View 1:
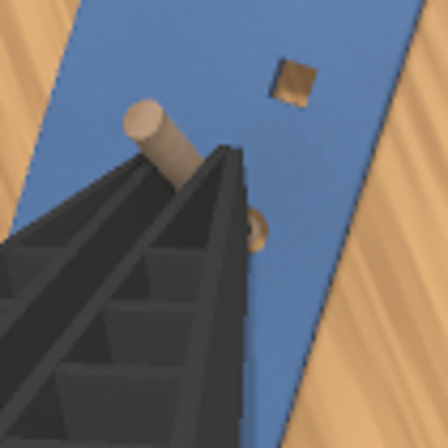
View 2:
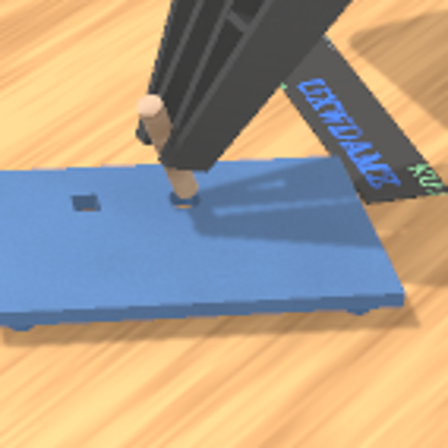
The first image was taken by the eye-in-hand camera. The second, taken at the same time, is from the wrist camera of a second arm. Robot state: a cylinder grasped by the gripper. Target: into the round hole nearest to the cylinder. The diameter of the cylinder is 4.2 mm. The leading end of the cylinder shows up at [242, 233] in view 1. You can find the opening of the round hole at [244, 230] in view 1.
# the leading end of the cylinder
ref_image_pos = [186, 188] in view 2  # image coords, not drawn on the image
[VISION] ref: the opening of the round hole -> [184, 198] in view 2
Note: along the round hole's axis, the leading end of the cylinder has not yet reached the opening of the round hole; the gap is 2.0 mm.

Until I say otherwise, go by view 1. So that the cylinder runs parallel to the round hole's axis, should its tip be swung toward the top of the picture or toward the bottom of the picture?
up
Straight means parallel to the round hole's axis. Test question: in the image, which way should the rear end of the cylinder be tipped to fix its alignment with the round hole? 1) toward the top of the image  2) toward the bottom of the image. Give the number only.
2
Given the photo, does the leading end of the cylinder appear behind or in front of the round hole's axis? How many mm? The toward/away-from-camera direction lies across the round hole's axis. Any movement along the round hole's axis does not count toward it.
0 mm
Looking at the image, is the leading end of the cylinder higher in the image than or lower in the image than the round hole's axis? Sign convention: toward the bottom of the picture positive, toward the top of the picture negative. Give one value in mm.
0
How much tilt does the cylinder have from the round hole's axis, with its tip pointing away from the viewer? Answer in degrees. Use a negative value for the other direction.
-1
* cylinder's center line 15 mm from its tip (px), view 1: [189, 173]
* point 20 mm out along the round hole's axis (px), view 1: [193, 243]
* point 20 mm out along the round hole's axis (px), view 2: [198, 103]
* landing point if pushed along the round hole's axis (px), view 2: [184, 197]
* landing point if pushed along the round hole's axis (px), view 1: [246, 232]
